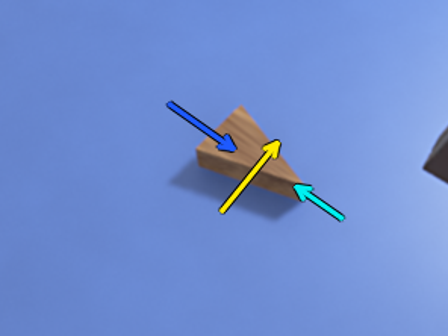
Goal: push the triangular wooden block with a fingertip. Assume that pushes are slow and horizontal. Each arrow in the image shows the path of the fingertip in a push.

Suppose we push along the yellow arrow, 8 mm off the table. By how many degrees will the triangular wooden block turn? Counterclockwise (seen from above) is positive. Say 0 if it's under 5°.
49
